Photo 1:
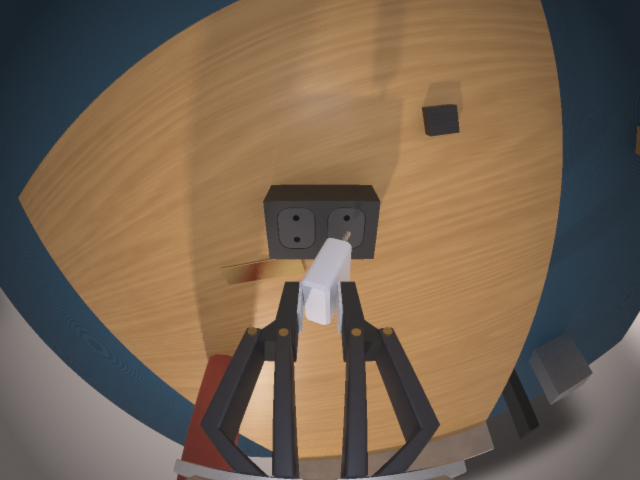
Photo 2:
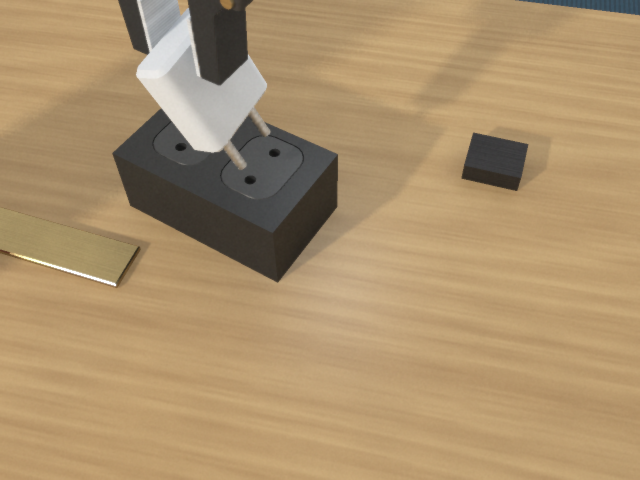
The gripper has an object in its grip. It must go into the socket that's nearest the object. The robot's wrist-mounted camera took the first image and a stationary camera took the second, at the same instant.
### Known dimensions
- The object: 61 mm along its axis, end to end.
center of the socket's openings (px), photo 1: (346, 229)
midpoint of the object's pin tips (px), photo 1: (347, 242)
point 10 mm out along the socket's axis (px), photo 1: (347, 235)
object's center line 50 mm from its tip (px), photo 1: (322, 292)
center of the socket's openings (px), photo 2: (262, 166)
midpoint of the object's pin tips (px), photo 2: (254, 150)
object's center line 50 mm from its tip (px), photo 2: (191, 60)
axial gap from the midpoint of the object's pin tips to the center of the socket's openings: 13.7 mm
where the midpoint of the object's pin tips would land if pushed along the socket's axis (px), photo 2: (257, 172)
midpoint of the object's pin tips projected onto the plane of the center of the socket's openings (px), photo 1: (346, 233)
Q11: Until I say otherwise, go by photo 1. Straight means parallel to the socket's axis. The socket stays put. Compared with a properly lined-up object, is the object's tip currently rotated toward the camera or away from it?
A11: The tip is rotated 5° toward the camera.
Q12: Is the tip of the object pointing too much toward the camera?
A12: Yes
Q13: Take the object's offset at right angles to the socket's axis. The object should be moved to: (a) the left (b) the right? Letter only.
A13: b
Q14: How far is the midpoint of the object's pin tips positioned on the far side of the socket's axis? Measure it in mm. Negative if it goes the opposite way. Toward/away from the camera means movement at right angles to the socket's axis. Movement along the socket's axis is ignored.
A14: +4.0
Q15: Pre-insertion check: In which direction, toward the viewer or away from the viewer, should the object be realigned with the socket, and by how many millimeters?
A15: Toward the viewer, 4.0 mm
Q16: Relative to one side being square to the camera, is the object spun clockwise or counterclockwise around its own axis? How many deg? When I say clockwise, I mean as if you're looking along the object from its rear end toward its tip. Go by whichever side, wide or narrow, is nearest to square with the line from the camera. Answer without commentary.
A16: counterclockwise, 18°
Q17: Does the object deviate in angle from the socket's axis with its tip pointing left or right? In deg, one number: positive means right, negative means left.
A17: +24
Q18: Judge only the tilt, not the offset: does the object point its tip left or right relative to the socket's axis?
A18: right
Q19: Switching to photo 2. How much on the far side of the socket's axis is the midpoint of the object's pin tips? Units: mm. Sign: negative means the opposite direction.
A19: -3.2
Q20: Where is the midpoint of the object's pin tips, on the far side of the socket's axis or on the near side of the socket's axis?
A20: near side
